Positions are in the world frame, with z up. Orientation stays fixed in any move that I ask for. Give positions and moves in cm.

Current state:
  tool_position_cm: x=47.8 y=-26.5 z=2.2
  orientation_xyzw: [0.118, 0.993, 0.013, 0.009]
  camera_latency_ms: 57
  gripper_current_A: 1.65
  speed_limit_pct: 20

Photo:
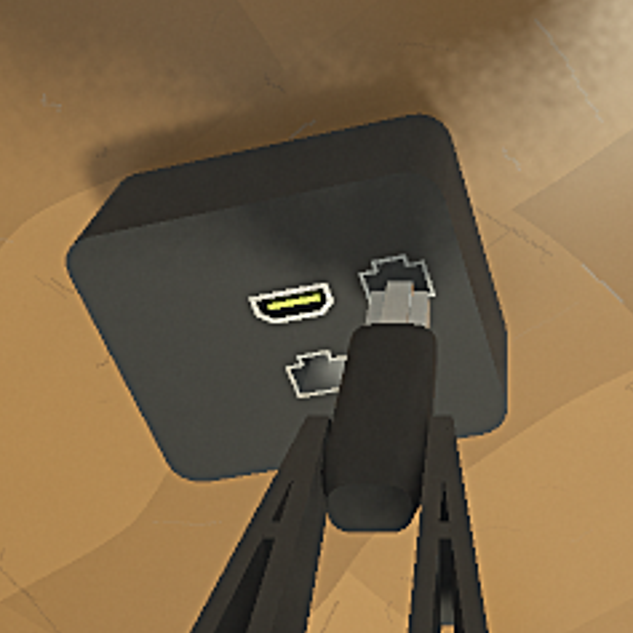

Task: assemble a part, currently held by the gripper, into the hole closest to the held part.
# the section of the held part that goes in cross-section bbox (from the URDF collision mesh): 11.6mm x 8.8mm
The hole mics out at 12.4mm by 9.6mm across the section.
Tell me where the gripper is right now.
x=47.8 y=-26.5 z=2.2
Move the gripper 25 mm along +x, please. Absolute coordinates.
x=50.3 y=-26.5 z=2.2
